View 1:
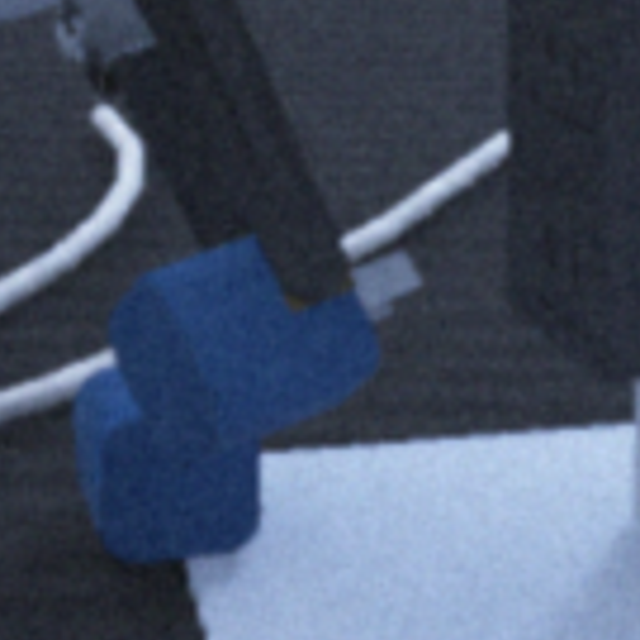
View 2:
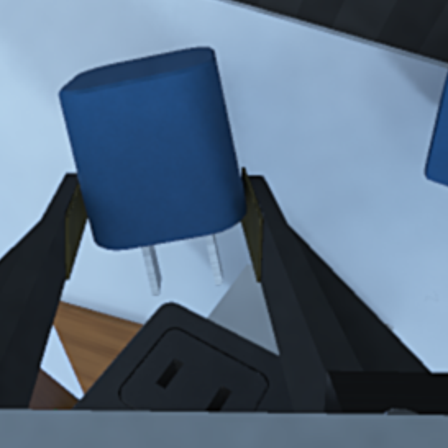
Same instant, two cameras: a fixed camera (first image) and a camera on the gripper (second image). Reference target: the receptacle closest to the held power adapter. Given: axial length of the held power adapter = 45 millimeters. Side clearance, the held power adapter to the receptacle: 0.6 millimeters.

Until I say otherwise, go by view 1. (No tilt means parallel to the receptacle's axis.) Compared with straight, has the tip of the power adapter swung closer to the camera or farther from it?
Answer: farther
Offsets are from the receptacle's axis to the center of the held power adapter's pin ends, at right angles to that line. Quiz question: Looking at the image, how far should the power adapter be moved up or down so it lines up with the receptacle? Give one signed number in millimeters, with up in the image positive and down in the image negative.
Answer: +2 mm
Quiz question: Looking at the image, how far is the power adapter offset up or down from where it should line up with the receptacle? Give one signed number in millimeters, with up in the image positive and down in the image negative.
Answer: -2 mm
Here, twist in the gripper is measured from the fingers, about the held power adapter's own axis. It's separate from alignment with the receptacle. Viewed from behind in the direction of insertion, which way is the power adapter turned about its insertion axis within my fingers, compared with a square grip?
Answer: Clockwise
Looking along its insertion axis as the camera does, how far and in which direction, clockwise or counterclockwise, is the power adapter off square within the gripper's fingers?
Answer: It's 3° clockwise off square in the fingers.
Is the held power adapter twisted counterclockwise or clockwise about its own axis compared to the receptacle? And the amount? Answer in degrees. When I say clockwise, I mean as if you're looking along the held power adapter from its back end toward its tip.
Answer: counterclockwise, 35 degrees
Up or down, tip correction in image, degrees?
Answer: Down 13°
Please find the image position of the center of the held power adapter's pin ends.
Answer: (397, 282)
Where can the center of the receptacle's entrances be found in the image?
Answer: (562, 255)
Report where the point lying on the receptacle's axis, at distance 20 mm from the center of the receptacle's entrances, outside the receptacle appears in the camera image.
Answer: (450, 267)
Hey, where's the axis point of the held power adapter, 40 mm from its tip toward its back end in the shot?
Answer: (190, 363)
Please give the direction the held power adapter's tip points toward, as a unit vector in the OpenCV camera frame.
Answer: [0.78, -0.35, 0.51]
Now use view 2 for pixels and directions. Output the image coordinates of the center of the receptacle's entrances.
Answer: (193, 387)
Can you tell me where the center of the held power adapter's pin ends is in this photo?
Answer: (188, 282)
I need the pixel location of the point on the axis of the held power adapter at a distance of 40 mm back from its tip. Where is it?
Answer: (145, 93)
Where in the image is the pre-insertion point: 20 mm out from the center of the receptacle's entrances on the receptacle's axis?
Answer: (187, 321)
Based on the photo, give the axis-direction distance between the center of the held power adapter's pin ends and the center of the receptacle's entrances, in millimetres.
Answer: 29 mm
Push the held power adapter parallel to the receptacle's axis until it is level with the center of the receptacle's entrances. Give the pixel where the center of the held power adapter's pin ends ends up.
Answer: (196, 381)
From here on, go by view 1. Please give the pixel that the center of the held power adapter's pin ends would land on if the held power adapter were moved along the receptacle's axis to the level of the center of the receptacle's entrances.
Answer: (562, 264)
